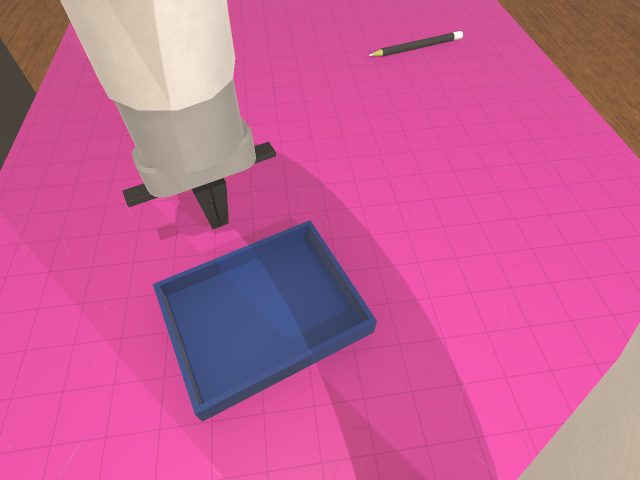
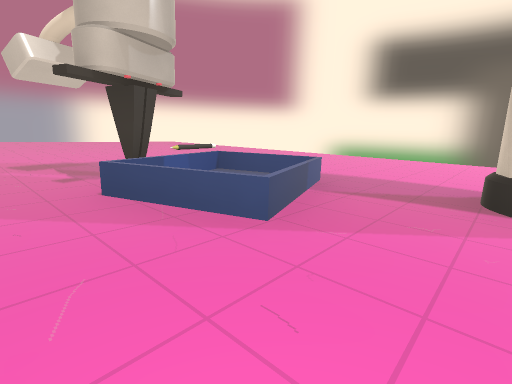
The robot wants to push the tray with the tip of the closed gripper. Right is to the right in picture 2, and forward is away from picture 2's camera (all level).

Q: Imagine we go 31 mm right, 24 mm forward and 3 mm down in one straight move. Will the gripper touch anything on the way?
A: No
